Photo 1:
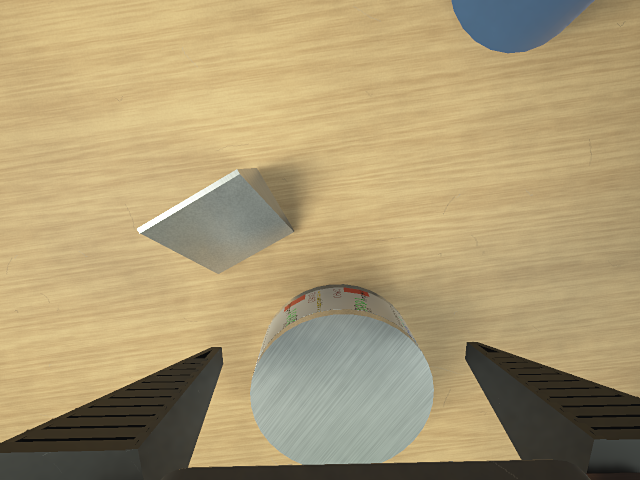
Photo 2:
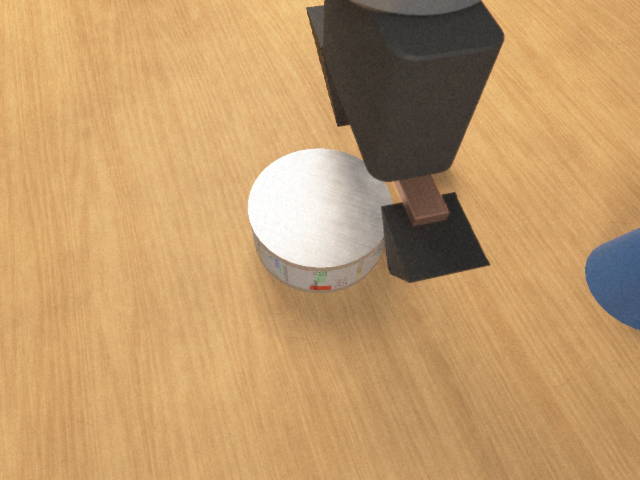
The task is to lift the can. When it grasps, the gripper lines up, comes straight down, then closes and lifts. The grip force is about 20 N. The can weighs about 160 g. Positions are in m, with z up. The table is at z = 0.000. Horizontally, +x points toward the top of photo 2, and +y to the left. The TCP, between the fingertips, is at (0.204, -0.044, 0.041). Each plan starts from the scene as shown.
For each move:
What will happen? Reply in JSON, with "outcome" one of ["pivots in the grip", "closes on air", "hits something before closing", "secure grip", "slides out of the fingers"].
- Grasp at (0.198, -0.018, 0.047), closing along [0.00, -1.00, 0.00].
{"outcome": "closes on air"}
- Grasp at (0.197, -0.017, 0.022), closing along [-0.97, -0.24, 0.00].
{"outcome": "secure grip"}
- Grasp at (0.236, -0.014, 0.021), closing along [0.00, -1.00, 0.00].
{"outcome": "slides out of the fingers"}
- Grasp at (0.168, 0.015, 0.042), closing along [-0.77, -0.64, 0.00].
{"outcome": "closes on air"}
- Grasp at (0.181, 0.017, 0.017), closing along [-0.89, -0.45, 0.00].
{"outcome": "slides out of the fingers"}
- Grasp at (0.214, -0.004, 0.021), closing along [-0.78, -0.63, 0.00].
{"outcome": "hits something before closing"}
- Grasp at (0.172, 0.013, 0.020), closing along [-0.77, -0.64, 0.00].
{"outcome": "slides out of the fingers"}
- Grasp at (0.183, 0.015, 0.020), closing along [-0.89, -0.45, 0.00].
{"outcome": "slides out of the fingers"}
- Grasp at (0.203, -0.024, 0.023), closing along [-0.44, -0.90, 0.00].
{"outcome": "secure grip"}
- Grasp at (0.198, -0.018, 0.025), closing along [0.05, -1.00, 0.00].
{"outcome": "secure grip"}
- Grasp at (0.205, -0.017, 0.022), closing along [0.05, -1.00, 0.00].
{"outcome": "secure grip"}
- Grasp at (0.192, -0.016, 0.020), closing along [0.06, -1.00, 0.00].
{"outcome": "secure grip"}
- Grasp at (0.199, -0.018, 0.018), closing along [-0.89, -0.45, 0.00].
{"outcome": "secure grip"}
